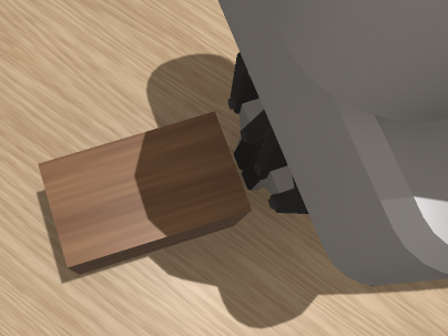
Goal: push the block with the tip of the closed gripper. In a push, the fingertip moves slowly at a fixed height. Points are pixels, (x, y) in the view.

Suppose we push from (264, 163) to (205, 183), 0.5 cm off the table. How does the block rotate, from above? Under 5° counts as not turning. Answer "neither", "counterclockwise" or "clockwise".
neither
